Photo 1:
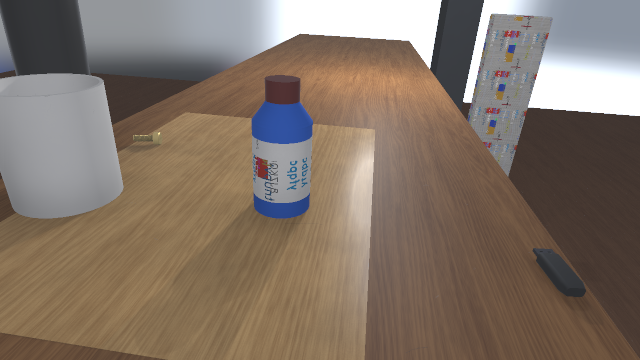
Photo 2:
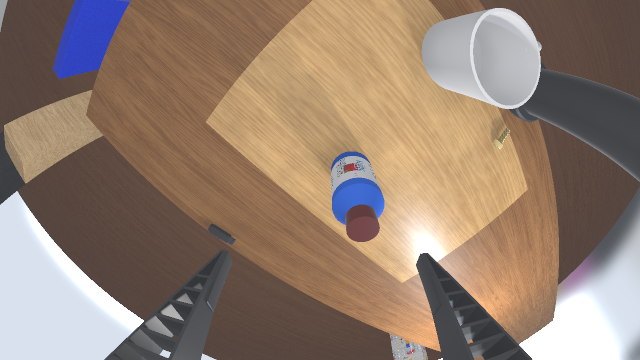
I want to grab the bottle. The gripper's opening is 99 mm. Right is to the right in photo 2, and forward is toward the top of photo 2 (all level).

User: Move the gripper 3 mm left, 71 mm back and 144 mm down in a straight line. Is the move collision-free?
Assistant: No.
